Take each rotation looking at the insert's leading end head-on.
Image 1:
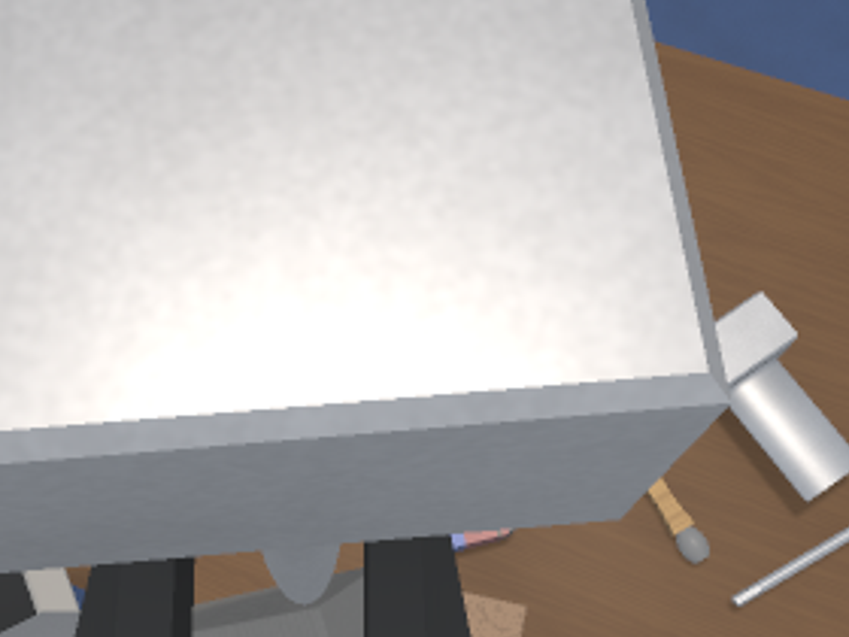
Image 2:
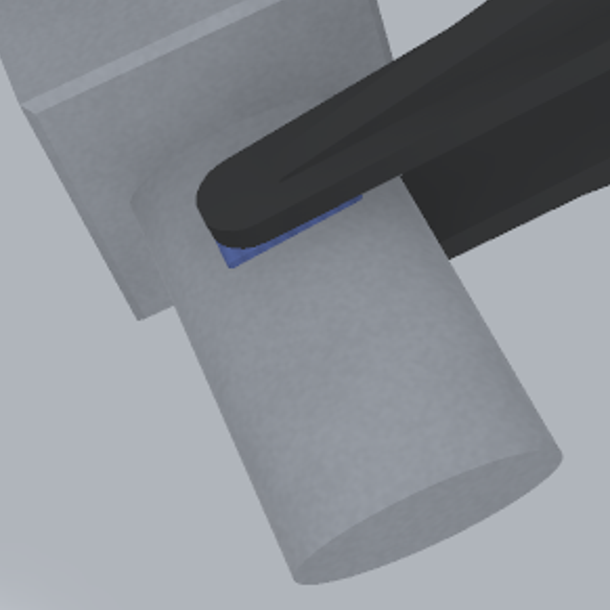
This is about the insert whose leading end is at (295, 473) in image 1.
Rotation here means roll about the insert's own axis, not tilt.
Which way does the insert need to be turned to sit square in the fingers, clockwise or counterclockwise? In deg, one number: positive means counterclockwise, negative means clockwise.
5.0
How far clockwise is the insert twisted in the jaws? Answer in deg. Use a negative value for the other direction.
5.0
